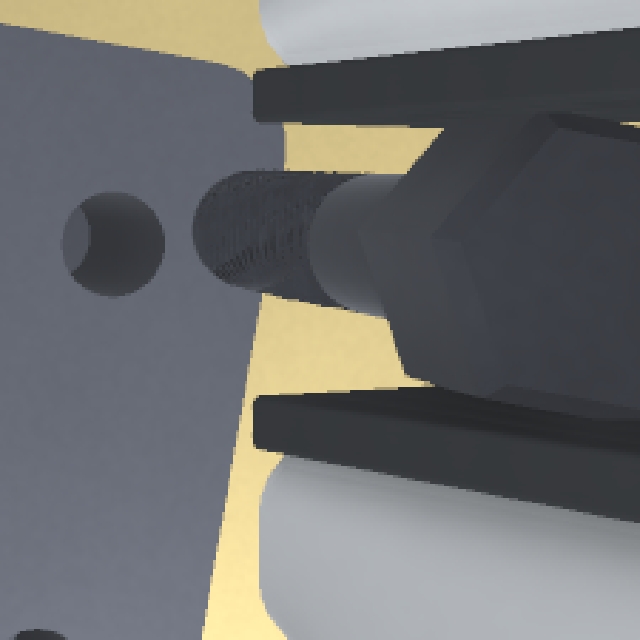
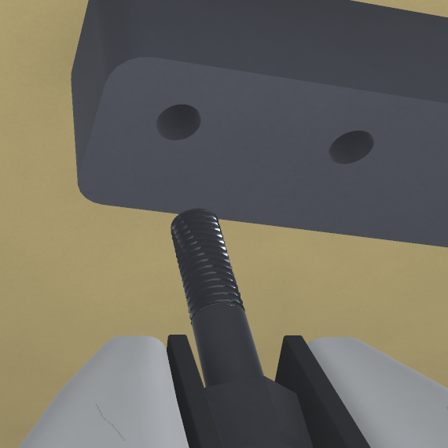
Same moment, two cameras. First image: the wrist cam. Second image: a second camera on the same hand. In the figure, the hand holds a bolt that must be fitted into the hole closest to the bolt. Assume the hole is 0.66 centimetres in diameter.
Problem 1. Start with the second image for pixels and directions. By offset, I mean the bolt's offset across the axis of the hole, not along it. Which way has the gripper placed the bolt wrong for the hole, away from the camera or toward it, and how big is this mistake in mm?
Toward the camera, 1 mm.

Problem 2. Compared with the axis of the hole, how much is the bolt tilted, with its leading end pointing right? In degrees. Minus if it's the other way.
-1
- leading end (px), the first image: (248, 229)
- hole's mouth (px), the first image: (113, 244)
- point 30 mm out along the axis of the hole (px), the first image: (309, 268)
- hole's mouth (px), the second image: (178, 122)
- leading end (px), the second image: (193, 223)
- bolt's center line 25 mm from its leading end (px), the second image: (242, 410)
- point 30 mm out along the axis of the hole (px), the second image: (218, 281)
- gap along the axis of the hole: 21 mm
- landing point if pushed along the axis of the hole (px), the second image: (168, 119)
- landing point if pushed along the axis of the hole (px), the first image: (121, 220)

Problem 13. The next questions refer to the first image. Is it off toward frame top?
Yes

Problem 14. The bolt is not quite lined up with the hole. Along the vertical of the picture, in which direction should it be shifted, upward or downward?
Downward
